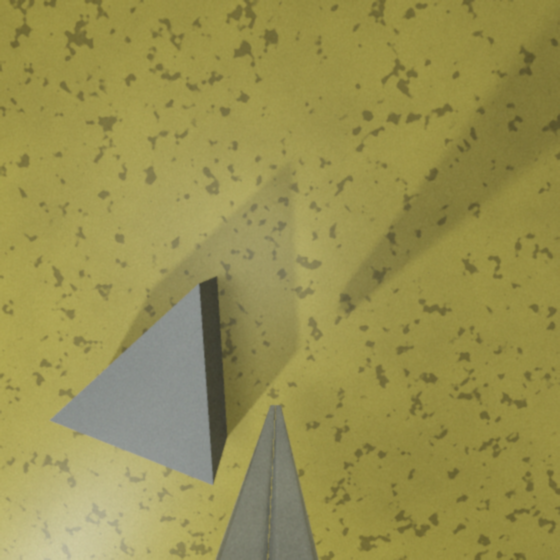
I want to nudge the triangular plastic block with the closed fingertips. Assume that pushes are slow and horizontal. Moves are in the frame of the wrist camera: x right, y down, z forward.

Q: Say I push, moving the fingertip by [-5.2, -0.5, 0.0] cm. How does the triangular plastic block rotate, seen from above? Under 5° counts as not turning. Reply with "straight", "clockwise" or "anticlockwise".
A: clockwise

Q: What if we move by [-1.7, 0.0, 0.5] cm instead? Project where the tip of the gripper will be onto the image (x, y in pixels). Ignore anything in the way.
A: [234, 407]

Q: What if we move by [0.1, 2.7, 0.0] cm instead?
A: [277, 479]

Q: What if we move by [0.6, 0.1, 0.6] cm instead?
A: [290, 408]

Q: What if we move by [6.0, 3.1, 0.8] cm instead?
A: [416, 478]
